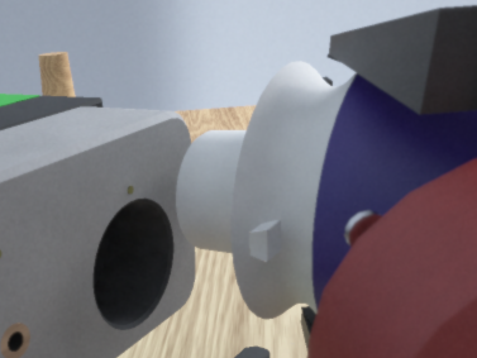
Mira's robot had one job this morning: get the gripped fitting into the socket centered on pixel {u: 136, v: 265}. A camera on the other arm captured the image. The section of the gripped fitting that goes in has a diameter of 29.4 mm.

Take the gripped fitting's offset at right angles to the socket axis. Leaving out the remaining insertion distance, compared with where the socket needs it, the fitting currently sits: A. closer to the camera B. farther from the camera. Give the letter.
B
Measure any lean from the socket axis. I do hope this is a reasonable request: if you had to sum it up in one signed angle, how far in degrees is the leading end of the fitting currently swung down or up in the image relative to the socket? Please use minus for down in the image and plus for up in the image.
-3°
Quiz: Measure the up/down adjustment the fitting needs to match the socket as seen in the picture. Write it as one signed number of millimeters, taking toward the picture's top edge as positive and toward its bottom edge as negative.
-21.6 mm
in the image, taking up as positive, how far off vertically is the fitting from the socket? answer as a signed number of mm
+21.6 mm
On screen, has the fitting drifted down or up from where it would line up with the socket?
Up
